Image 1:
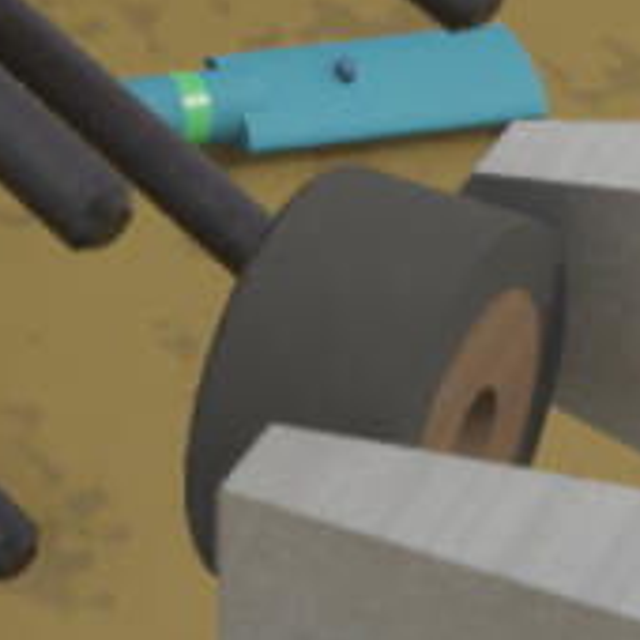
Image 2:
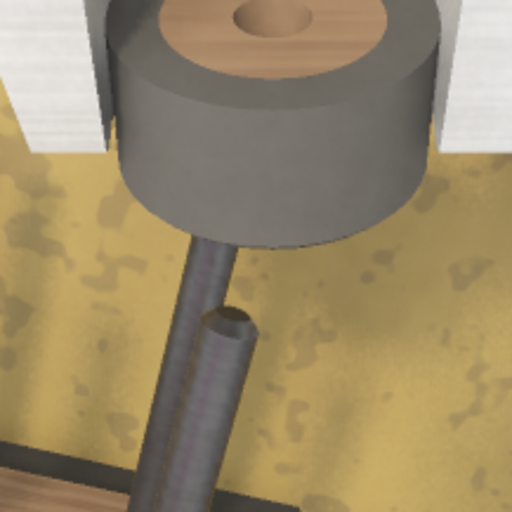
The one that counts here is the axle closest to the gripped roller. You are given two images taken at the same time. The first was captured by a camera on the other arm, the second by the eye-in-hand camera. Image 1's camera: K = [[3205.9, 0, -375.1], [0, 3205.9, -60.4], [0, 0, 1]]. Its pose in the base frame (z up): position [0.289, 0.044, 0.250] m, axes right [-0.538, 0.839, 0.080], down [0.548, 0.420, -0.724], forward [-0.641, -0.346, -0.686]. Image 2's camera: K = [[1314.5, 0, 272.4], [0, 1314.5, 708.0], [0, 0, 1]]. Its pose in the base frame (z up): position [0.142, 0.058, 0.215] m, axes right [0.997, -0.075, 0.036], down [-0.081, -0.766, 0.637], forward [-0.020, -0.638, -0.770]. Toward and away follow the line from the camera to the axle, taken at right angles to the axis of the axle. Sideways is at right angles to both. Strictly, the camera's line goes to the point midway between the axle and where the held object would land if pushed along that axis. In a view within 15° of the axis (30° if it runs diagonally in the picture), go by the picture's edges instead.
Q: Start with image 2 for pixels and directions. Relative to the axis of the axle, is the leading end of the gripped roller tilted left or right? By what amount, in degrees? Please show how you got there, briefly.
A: Leading end at [272, 160]
10 mm back along its center line: [272, 57]
If it were straight, that would be at [302, 50]
The difference has a component of 26.2 px left
At about 11.17 px/mm, that's 26.2 / 11.17 = 2.3 mm
Its tail end leans asin(2.3 / 10) = 13° that way, so its leading end points right
Final answer: 13° right

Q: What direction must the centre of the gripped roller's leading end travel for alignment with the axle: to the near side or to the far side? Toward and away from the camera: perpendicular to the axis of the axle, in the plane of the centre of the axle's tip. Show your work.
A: Image 2: leading end at [272, 160], axle at [232, 313]
Image 1: leading end at [283, 368], axle at [113, 228]
Let g be the gap along the axis, d the offset away from image 2's camera, and s the offset to the right in image 2
s ≈ -0.1 mm
In image 2 it looks 14.6 mm out along the axis: 0.93 g + 0.37 d = 14.6
In image 1 it looks -0.7 mm across the axis (down is positive): 0.7 d + 0.71 s = -0.7
Solving: g = 16.1 mm, d = -0.9 mm
Final answer: far side

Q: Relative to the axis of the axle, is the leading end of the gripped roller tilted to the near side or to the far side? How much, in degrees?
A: 17° to the far side
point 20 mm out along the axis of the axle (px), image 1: [320, 416]
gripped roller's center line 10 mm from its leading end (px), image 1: [422, 418]
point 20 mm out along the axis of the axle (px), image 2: [285, 116]
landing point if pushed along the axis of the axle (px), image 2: [231, 316]
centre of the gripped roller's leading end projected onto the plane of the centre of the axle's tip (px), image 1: [117, 218]

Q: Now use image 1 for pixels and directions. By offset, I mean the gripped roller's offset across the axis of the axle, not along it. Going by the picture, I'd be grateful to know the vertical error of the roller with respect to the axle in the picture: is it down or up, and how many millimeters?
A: Up, 0.7 mm

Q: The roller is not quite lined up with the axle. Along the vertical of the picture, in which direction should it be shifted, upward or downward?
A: Downward
